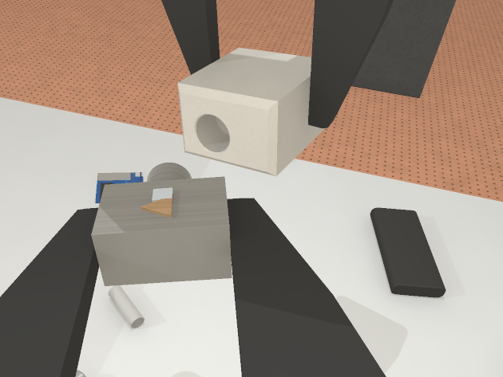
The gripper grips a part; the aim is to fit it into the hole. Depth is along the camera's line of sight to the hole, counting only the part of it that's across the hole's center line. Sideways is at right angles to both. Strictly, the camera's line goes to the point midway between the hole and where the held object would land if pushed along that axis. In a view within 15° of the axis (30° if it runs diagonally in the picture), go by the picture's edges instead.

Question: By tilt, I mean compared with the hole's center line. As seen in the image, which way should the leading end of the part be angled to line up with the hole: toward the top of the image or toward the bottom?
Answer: bottom
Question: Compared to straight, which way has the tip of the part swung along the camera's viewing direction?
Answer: Away from the camera
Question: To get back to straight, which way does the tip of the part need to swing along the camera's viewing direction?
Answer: Toward the camera
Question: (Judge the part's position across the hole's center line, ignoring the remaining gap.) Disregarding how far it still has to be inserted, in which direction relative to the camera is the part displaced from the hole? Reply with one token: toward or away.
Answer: toward
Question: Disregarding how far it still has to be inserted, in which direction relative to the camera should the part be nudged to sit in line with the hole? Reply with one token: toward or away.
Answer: away
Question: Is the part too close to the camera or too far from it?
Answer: Too close
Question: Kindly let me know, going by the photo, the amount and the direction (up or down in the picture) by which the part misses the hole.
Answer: Down, 3.9 mm
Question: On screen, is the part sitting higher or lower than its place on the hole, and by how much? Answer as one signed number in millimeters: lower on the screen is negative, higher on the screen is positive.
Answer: -3.9 mm
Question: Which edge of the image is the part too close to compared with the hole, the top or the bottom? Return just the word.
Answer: bottom
